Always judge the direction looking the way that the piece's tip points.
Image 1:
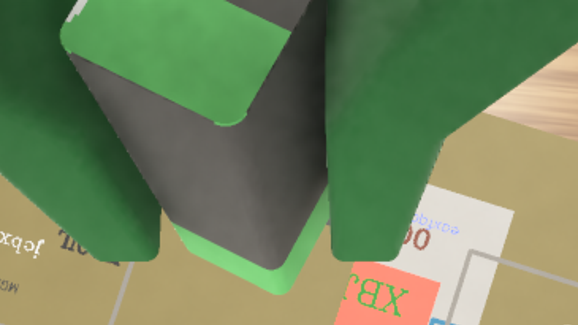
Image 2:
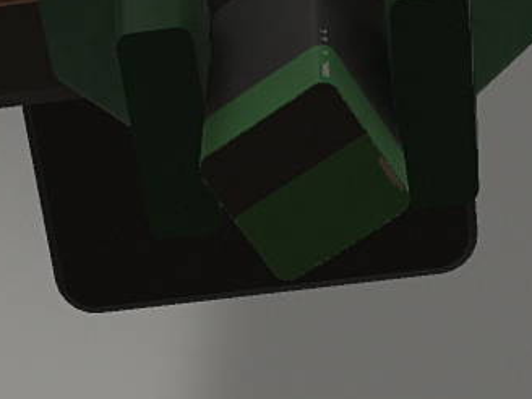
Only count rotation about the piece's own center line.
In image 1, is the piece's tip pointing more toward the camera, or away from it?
away
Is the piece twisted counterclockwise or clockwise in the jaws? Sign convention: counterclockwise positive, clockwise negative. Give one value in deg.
-27
